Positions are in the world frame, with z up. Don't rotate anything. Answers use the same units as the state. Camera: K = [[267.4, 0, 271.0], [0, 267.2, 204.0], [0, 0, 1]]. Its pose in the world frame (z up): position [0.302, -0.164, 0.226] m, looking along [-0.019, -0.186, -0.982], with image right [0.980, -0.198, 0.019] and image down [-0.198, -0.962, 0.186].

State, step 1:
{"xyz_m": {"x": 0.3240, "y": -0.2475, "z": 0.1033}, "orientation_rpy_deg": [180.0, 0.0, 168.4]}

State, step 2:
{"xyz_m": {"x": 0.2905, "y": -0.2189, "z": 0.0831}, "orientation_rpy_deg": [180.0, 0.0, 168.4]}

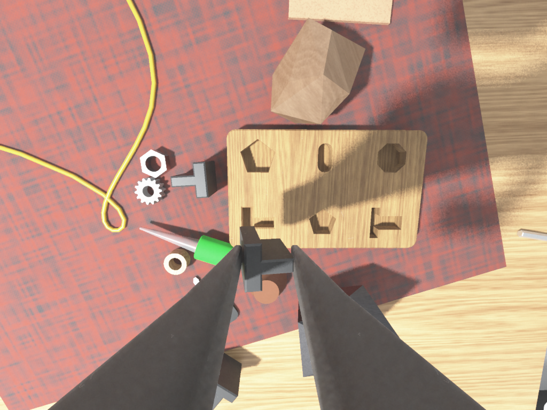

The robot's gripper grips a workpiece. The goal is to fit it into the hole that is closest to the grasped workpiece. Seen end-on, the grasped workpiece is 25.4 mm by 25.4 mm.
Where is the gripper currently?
{"x": 0.2905, "y": -0.2189, "z": 0.0831}
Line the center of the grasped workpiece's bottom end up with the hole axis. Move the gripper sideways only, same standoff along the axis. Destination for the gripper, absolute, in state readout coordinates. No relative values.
{"x": 0.2883, "y": -0.2167, "z": 0.0831}
